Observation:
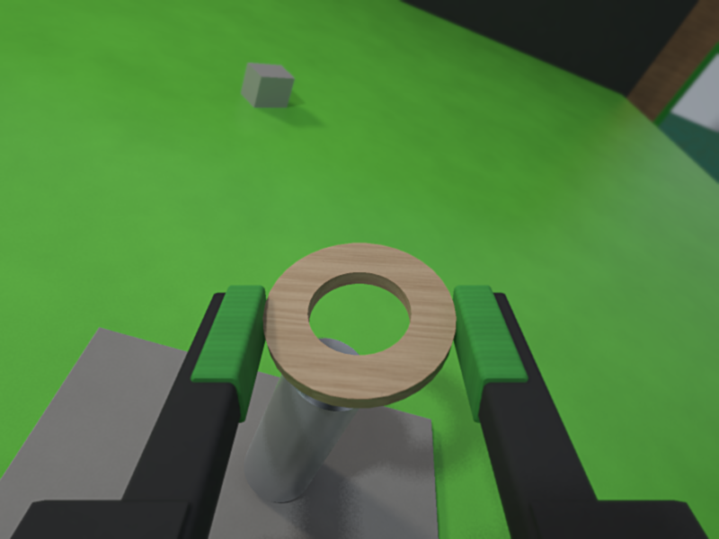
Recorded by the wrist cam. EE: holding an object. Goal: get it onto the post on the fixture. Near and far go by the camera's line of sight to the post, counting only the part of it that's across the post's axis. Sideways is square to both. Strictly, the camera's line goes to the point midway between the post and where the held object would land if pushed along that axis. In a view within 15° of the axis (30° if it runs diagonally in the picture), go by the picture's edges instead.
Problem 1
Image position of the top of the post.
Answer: (332, 367)

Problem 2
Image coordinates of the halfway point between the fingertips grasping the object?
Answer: (359, 306)

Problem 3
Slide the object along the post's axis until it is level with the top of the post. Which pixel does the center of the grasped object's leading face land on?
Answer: (338, 361)

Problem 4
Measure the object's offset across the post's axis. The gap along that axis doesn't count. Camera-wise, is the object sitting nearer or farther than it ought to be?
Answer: farther

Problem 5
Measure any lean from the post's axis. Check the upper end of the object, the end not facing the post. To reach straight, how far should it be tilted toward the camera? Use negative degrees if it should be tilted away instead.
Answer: -14°

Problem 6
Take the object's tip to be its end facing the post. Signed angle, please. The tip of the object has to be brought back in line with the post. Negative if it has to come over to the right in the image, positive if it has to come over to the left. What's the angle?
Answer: 16°

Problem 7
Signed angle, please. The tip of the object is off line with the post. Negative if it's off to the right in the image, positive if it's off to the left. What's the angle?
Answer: -16°
